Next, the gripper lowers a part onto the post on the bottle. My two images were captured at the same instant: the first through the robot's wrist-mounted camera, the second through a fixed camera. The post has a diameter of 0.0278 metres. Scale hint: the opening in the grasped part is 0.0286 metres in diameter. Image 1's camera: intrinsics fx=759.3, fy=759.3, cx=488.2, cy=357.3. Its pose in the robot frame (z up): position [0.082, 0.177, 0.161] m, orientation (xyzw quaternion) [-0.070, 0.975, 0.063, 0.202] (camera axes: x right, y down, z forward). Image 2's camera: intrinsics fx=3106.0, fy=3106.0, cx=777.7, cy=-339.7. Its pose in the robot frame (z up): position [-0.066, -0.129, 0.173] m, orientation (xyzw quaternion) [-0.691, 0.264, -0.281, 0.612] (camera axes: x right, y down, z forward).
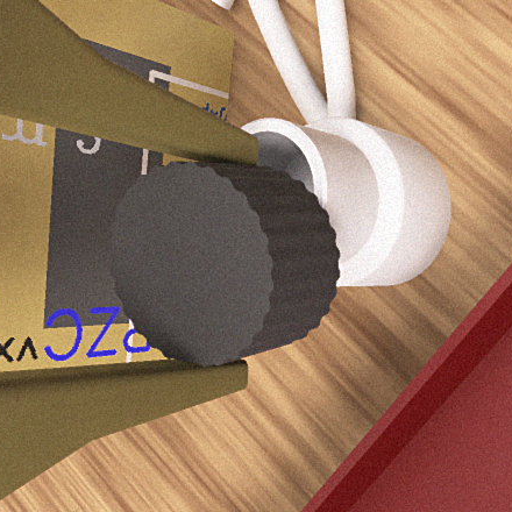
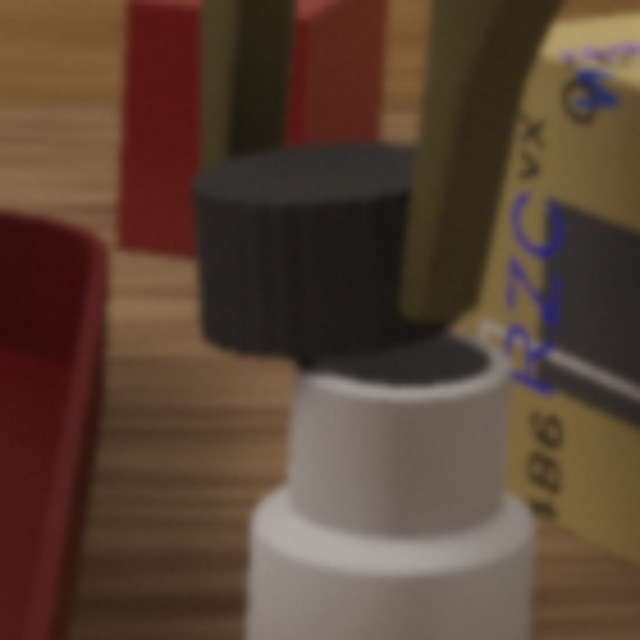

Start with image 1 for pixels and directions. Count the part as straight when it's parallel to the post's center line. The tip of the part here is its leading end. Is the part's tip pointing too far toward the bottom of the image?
No
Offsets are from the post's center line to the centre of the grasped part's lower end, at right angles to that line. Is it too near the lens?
Yes
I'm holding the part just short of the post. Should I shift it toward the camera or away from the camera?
I should shift it away from the camera.
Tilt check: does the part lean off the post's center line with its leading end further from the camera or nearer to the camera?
Further
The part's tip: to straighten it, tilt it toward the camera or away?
Toward, by 3°.
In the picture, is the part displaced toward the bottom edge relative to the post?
Yes
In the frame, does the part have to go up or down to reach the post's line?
It has to go up in the frame.
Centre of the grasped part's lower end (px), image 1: (262, 258)
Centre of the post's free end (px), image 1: (265, 192)
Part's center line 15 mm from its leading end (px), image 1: (208, 264)
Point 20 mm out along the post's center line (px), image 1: (184, 179)
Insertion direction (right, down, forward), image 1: [0.40, -0.10, 0.91]
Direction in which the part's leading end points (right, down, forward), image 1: [0.36, -0.19, 0.91]
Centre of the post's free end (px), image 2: (403, 359)
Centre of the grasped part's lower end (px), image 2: (332, 321)
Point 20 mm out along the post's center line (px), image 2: (412, 207)
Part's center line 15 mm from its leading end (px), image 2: (326, 208)
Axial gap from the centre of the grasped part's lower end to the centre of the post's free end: 2 mm
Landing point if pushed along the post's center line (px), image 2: (332, 336)
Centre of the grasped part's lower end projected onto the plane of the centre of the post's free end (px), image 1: (269, 258)
